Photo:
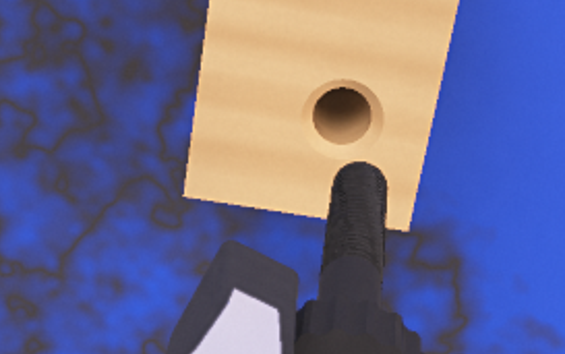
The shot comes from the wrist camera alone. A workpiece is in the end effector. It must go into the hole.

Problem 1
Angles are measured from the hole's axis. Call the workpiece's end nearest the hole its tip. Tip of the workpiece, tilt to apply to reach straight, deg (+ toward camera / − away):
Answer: -3°
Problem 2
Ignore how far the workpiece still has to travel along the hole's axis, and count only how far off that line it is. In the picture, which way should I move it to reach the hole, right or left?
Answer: left
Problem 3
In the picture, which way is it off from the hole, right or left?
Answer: right
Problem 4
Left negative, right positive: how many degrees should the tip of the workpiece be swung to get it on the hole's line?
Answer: -6°
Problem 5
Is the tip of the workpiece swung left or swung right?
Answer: It's swung right.
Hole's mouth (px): x=342, y=119
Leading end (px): x=359, y=185
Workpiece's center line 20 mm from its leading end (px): x=351, y=276
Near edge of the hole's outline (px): x=338, y=91
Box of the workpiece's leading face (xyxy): [332, 160, 386, 210]
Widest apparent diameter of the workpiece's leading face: 54 px
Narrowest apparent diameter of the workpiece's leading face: 50 px
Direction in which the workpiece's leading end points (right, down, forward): [0.05, -0.53, 0.85]
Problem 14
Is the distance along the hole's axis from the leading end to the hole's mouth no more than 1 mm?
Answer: No
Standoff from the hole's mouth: 21.1 mm
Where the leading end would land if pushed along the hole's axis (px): x=350, y=123
